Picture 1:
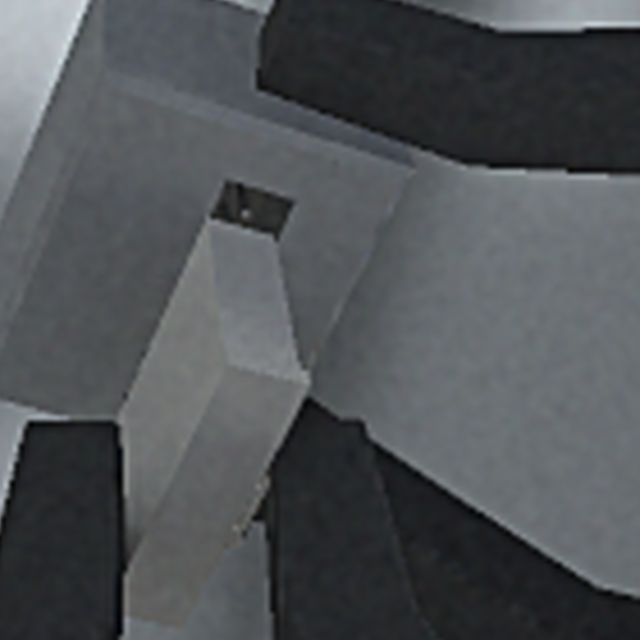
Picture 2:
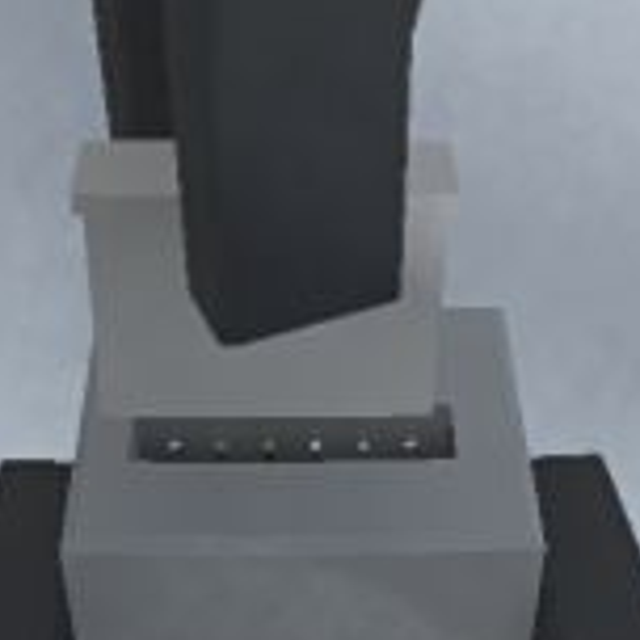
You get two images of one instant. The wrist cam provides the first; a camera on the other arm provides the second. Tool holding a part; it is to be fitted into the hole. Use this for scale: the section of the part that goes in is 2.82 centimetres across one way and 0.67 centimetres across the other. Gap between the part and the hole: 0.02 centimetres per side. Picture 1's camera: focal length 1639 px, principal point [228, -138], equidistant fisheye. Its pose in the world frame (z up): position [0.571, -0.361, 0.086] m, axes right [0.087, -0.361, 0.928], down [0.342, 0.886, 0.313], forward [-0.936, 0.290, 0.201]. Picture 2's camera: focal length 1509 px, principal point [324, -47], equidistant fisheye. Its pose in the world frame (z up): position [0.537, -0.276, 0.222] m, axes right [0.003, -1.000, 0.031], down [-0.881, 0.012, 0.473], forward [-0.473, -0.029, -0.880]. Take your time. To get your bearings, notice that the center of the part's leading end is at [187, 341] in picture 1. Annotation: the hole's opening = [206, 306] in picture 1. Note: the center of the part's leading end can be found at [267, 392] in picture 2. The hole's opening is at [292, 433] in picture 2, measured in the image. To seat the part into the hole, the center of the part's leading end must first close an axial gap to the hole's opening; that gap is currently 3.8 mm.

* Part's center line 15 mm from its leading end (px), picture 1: [196, 438]
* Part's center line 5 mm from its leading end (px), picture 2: [266, 350]
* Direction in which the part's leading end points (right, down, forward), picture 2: [-0.01, 0.89, 0.46]
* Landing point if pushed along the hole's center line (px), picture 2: [268, 423]
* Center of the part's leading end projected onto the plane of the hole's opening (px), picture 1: [186, 319]

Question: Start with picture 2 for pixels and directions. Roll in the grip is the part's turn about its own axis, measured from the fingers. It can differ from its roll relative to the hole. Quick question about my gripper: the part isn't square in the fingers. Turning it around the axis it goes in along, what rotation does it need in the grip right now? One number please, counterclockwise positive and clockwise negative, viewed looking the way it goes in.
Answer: 21°

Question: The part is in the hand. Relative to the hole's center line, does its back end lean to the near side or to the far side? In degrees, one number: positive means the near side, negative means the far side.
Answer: 1

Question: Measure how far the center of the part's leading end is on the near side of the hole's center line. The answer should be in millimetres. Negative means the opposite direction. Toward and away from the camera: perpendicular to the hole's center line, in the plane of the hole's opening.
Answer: -1.4
